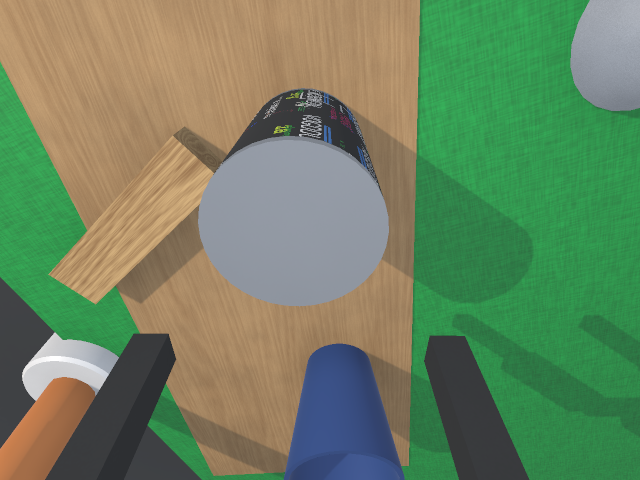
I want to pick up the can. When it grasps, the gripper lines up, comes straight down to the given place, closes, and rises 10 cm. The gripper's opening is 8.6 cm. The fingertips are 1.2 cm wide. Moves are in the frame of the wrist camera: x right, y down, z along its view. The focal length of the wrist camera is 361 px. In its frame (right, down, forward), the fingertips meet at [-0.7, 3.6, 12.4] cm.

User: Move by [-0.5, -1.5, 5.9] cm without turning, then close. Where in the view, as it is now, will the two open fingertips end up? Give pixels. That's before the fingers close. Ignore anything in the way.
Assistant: [210, 280] and [380, 281]

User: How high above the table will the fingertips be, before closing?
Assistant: 8.6 cm

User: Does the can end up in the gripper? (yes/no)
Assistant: no
